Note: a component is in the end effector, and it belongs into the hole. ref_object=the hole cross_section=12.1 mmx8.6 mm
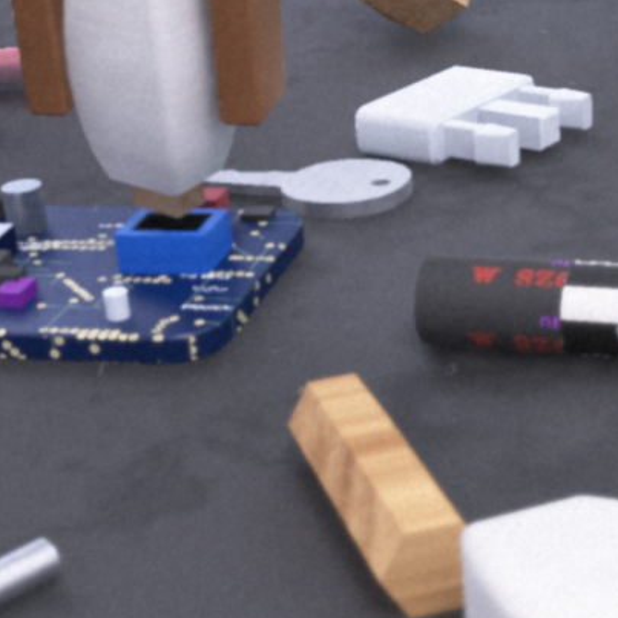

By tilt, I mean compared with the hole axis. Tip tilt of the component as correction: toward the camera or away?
As correction, the tip should be tilted 6° toward the camera.

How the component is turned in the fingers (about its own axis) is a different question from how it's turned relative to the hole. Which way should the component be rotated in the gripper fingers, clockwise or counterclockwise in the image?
Counterclockwise

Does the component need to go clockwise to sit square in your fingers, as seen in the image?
No

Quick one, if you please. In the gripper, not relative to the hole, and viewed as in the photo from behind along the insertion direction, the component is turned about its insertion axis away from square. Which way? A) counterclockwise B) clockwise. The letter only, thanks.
B

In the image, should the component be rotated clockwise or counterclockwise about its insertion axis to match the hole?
counterclockwise
